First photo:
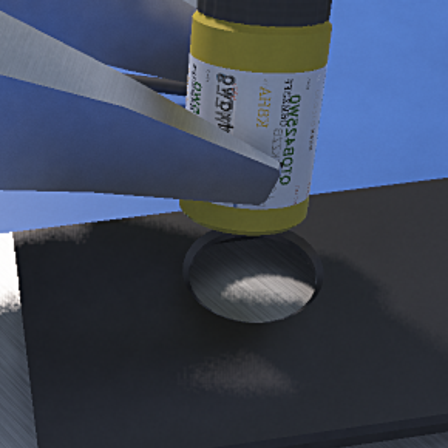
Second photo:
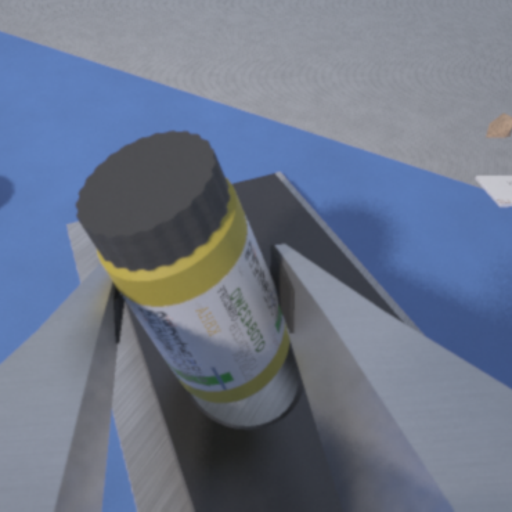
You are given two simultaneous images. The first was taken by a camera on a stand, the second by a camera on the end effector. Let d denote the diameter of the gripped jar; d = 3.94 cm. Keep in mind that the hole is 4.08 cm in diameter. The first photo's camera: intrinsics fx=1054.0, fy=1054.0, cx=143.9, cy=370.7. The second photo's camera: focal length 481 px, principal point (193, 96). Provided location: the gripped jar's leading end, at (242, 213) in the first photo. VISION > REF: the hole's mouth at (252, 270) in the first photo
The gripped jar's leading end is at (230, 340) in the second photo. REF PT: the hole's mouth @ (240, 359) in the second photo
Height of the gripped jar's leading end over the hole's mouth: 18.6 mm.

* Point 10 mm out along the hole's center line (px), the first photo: (254, 247)
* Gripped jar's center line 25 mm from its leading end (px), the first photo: (250, 134)
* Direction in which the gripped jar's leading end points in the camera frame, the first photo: [-0.05, 0.87, 0.49]
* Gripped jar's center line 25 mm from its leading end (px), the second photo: (205, 293)
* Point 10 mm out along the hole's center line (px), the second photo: (243, 341)
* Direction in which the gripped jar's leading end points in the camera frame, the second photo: [0.34, 0.81, 0.48]
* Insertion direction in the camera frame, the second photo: [-0.04, 0.87, 0.49]
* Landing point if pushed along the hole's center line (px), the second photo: (226, 374)
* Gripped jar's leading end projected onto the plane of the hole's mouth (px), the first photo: (238, 256)
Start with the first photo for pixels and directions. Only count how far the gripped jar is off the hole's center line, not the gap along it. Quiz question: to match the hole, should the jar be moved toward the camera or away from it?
Toward it
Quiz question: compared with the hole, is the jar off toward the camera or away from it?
Away from it
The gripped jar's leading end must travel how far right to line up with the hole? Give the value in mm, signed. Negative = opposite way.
5
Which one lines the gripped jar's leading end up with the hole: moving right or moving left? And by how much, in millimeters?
5 mm right
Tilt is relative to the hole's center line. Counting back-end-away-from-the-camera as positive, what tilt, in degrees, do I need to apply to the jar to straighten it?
-22 degrees
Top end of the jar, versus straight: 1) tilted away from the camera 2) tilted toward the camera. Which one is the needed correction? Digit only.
2
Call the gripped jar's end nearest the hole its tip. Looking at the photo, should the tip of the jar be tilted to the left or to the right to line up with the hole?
To the right.
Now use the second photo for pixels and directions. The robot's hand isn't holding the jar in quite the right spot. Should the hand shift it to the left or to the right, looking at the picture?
It should shift it to the right.
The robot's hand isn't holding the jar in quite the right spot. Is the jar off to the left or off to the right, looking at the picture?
It's off to the left.
